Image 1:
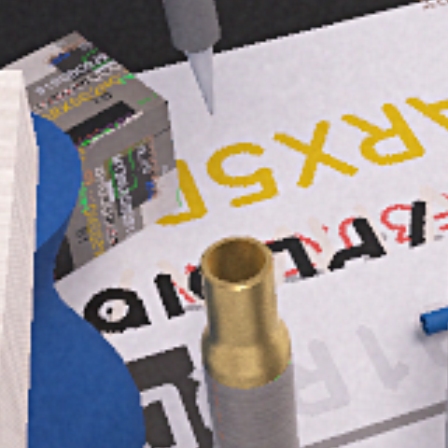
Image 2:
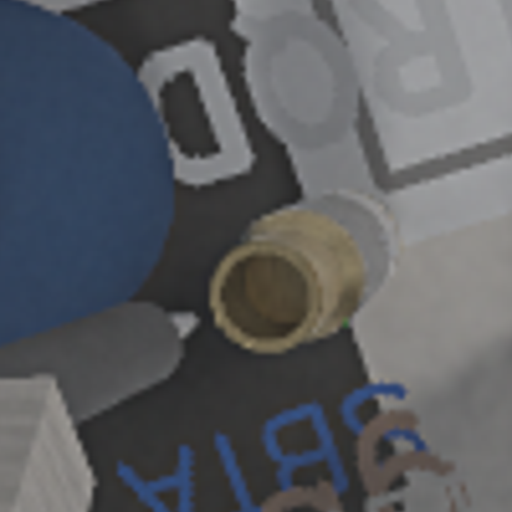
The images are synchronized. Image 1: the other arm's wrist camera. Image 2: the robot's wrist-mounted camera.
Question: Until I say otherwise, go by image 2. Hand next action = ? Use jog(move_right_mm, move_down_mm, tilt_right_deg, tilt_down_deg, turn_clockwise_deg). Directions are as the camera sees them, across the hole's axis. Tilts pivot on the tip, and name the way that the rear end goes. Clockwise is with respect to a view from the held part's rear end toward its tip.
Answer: jog(1.4, 1.9, 5, 0, 0)
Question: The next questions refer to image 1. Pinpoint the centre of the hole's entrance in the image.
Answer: x=236, y=260
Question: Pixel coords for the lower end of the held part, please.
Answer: x=213, y=114
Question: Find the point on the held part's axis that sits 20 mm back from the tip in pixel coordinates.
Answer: x=195, y=32
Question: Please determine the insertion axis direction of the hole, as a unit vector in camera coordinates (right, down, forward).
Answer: [0.06, 0.75, 0.65]
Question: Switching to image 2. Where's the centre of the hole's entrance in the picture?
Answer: x=265, y=296
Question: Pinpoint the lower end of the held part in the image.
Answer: x=193, y=320
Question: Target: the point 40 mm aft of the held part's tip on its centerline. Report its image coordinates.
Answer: x=66, y=374
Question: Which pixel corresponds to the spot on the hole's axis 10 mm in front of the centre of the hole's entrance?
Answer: x=252, y=305
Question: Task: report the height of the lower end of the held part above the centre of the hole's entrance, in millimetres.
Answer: 39.6 mm
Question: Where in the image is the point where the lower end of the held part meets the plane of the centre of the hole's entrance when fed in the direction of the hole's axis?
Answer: x=254, y=283
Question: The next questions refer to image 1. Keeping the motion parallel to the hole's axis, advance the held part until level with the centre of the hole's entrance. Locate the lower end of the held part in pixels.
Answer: x=229, y=255
